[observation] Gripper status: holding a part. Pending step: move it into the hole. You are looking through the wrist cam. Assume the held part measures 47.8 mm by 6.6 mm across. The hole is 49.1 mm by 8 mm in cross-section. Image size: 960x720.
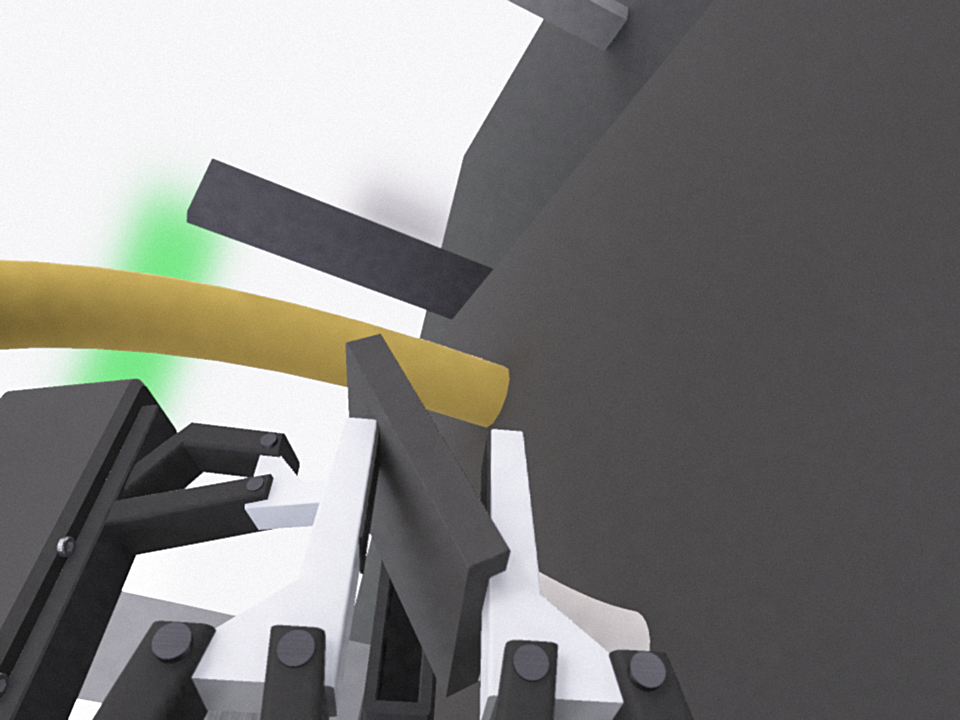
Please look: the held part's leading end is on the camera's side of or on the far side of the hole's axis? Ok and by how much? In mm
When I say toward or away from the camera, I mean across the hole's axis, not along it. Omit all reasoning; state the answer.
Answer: camera's side, 5 mm
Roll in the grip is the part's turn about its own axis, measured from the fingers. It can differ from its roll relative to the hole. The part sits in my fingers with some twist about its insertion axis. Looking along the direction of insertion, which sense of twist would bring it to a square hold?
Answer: Clockwise
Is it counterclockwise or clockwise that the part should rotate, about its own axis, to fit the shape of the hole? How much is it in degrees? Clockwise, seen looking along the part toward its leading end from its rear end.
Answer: clockwise, 29 deg
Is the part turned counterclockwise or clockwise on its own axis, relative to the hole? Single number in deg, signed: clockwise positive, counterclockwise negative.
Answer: -29
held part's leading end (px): [409, 580]
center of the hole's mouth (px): [409, 582]
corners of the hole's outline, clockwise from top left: [402, 487], [435, 490], [418, 701], [376, 699]
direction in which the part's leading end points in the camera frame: [-0.10, 0.71, 0.69]
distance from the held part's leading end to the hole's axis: 5 mm
